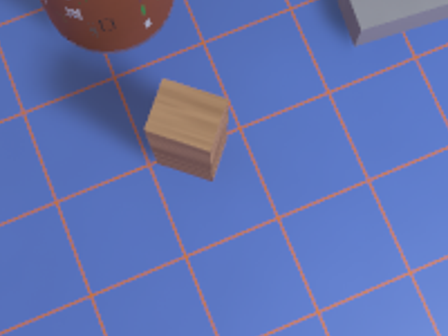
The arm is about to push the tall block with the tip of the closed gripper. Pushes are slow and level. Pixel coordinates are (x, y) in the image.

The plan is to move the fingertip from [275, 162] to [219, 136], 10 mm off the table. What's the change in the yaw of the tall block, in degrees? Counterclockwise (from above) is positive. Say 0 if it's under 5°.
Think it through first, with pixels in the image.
In the image, it goes mostly left.
The center of mass is at [189, 133]. Projected to the push's height, it's at [192, 146].
The push's line passes above the center of mass.
Pushing left, above the center of mass, turns it counterclockwise.
Answer: 37
